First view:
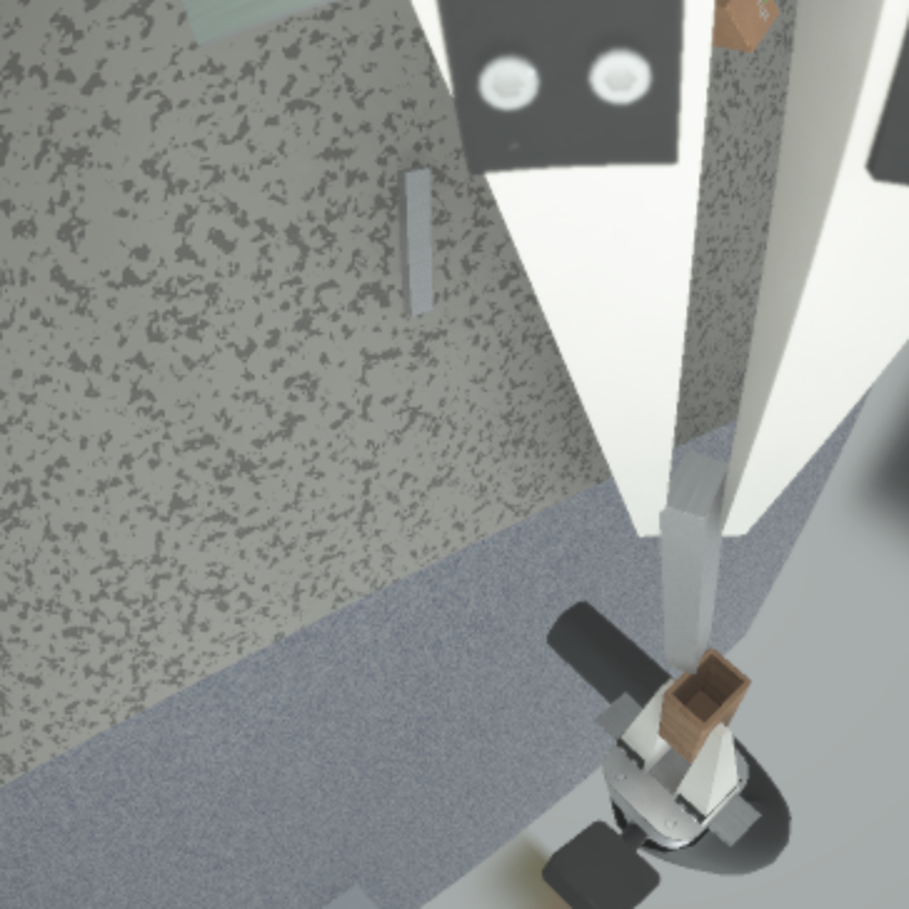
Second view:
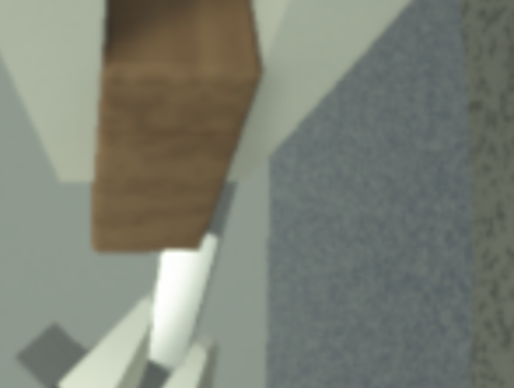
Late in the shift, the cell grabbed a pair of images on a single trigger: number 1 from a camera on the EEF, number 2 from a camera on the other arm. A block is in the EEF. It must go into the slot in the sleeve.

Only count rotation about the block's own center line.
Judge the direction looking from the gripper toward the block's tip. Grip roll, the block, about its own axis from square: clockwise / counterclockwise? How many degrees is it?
Clockwise, 23.8 deg
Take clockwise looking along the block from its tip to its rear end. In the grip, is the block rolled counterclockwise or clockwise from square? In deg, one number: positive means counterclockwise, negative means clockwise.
+23.8
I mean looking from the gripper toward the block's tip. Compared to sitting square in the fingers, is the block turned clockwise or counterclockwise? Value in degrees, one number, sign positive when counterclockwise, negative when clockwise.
-23.8
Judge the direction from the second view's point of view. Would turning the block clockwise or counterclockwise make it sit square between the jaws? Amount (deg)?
Clockwise, 23.8 deg
